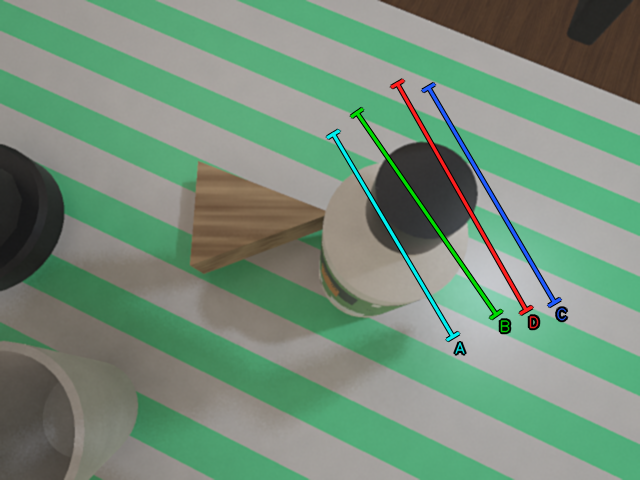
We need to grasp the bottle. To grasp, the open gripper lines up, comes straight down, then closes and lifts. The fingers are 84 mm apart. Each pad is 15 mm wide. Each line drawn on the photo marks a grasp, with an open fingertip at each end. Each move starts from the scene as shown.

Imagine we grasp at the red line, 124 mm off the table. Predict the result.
It slips out as the fingers close.

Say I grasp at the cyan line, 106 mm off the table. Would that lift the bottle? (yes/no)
yes

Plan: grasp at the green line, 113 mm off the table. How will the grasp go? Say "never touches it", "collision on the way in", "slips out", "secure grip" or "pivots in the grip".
secure grip
